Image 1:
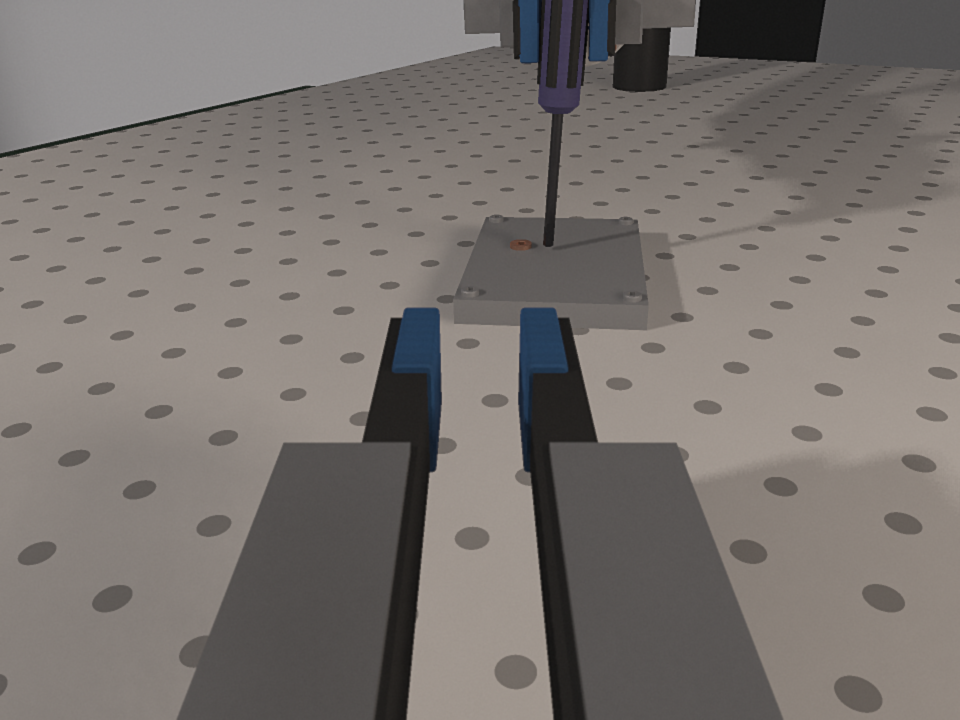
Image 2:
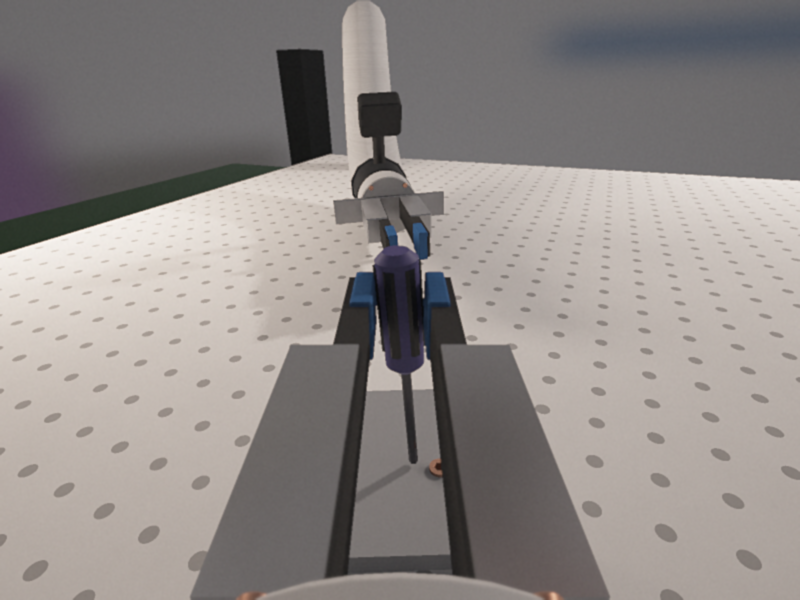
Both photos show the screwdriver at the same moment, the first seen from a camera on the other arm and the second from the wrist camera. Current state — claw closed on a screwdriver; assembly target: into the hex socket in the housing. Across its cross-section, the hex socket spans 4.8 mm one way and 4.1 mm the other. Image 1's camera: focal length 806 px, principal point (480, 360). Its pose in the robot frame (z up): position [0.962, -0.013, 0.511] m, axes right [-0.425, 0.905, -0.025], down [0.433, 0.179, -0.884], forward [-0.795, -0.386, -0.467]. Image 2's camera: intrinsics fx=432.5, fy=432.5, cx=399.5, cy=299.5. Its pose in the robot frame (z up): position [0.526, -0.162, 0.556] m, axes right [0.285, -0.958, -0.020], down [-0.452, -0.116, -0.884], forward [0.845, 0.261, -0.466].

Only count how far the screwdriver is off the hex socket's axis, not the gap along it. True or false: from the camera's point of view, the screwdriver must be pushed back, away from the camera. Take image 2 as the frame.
False

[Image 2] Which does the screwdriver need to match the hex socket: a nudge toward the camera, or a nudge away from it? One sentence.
It needs a nudge toward the camera.

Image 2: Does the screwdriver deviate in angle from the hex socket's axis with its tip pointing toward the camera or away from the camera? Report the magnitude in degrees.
0°

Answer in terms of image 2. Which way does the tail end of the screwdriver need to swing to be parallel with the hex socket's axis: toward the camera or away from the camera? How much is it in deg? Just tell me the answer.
0°

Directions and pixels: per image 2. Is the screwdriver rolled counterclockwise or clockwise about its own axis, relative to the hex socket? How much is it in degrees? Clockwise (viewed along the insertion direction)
Unclear from this view: probably between 18° clockwise and 13° counterclockwise. A closer look or another angle would help.

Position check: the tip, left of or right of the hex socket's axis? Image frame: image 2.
left

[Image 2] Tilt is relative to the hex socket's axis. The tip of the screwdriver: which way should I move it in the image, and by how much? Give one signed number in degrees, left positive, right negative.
3°
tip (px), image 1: (548, 245)
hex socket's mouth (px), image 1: (520, 242)
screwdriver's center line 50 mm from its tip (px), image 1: (557, 122)
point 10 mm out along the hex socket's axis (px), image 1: (520, 219)
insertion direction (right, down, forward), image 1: [0.02, 0.88, 0.47]
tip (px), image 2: (413, 461)
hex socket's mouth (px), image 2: (439, 466)
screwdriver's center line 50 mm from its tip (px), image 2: (406, 375)
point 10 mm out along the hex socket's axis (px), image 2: (439, 450)
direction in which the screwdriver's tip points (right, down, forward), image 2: [0.07, 0.88, 0.47]
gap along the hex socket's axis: 0.3 mm
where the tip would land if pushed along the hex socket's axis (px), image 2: (413, 461)
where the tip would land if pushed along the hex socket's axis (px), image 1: (548, 246)

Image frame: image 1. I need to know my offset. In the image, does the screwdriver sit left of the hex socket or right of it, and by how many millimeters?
Right of it, 11.4 mm

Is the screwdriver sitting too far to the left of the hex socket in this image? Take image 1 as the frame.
No
